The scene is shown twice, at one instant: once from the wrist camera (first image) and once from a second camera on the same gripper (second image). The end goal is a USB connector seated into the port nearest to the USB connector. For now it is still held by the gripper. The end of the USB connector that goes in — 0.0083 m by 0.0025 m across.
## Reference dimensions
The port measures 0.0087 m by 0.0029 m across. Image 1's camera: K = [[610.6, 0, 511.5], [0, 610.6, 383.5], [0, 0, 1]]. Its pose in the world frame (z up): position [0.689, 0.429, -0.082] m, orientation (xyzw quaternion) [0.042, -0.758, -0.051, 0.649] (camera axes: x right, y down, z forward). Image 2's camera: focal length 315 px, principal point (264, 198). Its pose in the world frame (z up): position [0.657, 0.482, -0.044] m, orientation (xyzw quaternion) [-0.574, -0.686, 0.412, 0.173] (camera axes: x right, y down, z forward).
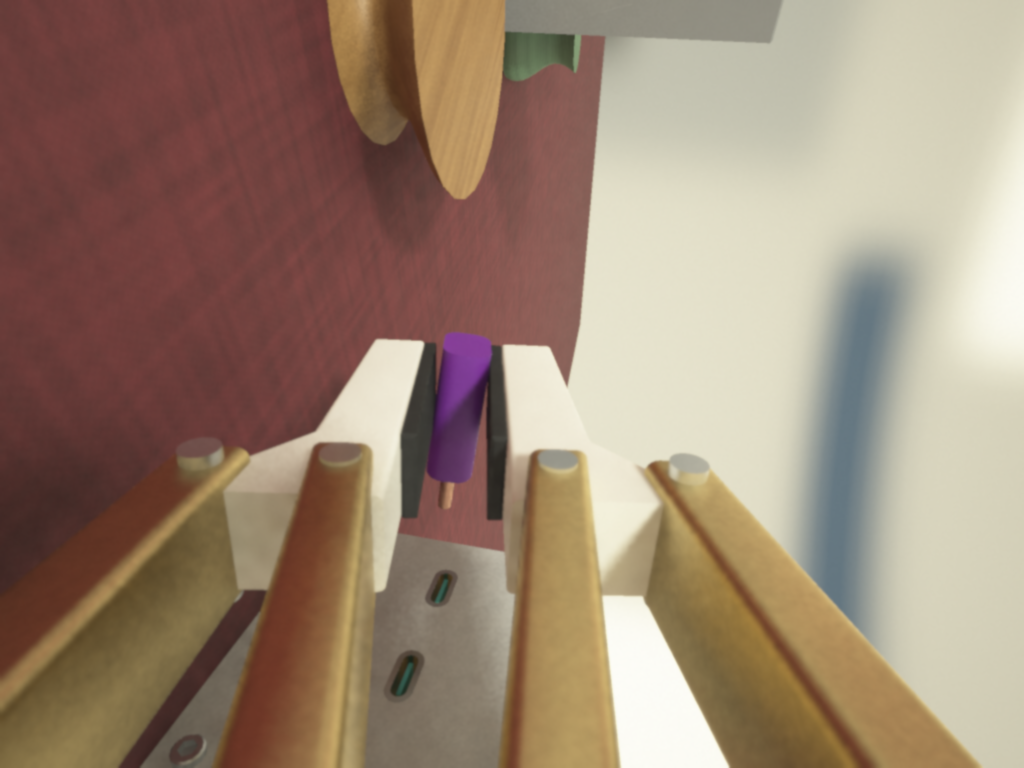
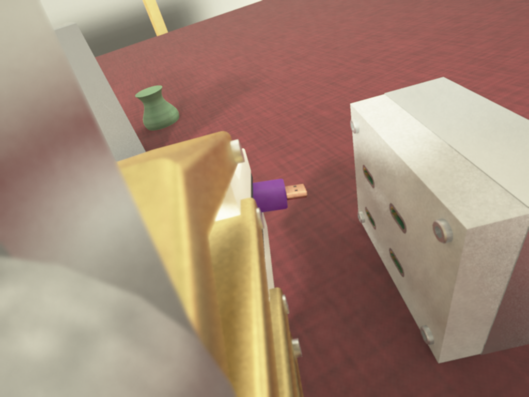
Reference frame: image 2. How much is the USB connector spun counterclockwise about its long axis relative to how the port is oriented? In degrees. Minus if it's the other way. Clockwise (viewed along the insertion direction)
13

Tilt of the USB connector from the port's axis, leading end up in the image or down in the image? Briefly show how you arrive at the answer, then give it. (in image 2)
Leading end at (305, 190)
10 mm back along its center line: (276, 194)
If it were straight, that would be at (277, 197)
The difference has a component of 3.2 px up in the image
At about 2.9 px/mm, that's 3.2 / 2.9 = 1.1 mm
Its back end leans asin(1.1 / 10) = 6° that way, so its leading end points down in the image
Final answer: down

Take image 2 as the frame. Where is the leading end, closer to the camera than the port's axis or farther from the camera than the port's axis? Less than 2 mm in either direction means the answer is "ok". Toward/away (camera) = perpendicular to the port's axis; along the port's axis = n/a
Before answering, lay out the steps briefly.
Image 2: leading end at (305, 190), port at (368, 176)
Image 1: leading end at (444, 497), port at (441, 587)
Let g be the gap along the axis, d the offset away from image 2's camera, and s the offset downward in image 2
s ≈ -0.8 mm
In image 2 it looks 21.0 mm out along the axis: 0.96 g + 0.27 d = 21.0
In image 1 it looks 16.6 mm out along the axis: 0.73 g + 0.64 d - 0.25 s = 16.6
Solving: g = 21.6 mm, d = 1.0 mm
Final answer: ok
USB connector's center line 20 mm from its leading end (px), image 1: (458, 404)
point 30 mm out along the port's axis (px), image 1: (443, 463)
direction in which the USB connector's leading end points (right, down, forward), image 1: [-0.17, 0.91, 0.38]
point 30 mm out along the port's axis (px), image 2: (282, 198)
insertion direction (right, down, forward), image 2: [0.97, -0.25, -0.05]
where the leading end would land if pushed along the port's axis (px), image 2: (367, 174)
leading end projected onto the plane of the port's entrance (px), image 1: (443, 583)

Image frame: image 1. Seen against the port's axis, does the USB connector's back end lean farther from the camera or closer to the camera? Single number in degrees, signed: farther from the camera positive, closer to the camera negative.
1

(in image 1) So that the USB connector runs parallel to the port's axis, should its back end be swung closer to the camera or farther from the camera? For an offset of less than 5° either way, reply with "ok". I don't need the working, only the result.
ok

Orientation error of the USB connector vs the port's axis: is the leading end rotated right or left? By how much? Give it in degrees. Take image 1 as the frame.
6° left

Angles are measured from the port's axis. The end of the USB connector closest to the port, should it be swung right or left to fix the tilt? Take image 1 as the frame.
It should be swung right.
